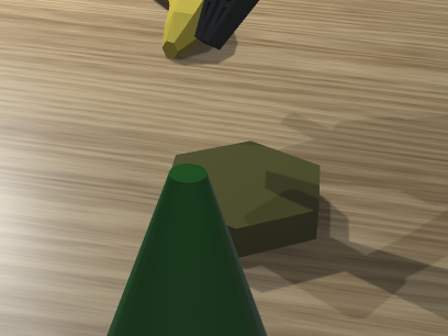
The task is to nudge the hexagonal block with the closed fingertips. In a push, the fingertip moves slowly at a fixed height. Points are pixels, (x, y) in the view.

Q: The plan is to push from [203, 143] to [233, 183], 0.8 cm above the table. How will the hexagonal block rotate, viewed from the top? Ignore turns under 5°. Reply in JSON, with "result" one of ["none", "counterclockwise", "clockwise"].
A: {"result": "none"}
